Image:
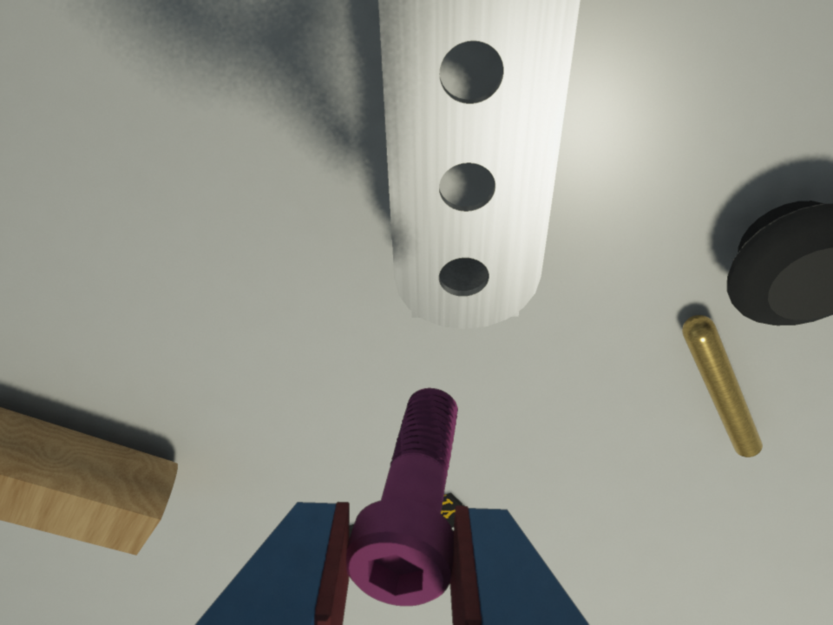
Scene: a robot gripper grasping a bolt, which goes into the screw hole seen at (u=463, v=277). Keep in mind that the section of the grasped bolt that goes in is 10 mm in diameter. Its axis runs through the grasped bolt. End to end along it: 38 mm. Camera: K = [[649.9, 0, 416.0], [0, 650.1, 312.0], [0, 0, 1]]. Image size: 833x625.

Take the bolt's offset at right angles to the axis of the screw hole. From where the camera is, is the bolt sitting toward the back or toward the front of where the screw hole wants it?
back

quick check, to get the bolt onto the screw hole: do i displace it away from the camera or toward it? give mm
toward the camera, 5.7 mm

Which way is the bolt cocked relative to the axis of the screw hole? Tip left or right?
right

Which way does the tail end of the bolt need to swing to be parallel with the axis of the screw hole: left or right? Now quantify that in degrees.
8 degrees right

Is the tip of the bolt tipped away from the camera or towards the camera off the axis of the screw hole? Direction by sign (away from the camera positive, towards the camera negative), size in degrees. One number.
12

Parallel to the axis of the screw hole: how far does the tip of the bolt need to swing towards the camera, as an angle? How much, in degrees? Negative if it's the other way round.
12
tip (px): [432, 407]
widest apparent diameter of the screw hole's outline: 51 px
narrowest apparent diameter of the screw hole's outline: 39 px
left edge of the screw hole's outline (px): [438, 278]
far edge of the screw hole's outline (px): [464, 296]
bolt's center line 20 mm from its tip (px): [415, 484]
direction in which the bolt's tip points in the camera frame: [0.16, -0.51, 0.85]
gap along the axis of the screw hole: 31.1 mm
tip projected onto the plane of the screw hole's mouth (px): [431, 298]
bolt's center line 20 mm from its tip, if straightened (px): [434, 501]
